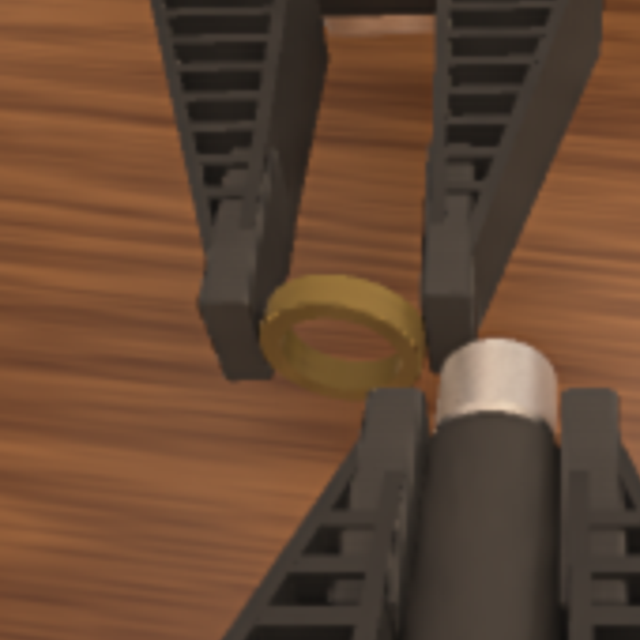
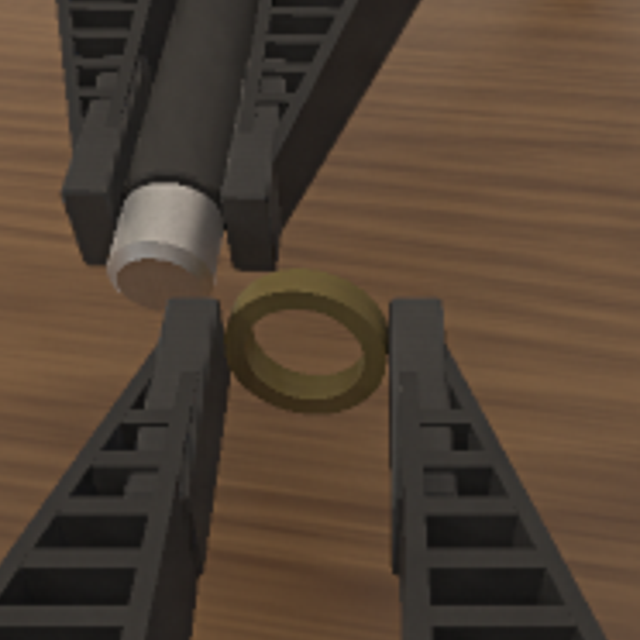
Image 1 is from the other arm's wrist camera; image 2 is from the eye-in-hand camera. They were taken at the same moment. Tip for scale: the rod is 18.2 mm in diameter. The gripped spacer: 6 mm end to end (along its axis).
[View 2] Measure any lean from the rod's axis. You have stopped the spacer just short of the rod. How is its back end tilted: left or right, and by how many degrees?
Left, 7°
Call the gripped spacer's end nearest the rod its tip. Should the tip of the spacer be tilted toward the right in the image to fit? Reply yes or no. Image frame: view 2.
no
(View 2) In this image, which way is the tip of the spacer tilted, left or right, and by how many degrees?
Right, 7 degrees
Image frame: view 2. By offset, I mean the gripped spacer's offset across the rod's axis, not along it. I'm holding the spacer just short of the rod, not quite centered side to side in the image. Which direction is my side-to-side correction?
Leftward.
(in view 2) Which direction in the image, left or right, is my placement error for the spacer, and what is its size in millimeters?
Right, 26.2 mm
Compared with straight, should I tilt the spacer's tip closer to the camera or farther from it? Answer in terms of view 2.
Closer to the camera.
